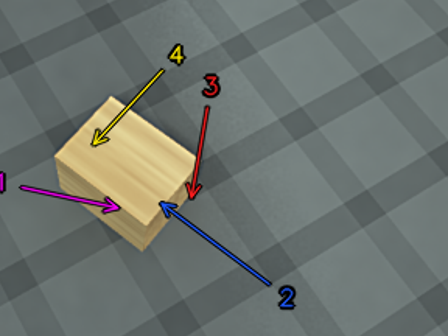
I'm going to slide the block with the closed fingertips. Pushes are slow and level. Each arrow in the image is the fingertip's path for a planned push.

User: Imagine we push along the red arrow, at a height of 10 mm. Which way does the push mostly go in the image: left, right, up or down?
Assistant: down

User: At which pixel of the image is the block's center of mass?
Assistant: (127, 175)

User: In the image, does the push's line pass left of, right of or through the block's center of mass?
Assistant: Right of it

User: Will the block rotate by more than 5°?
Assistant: Yes.
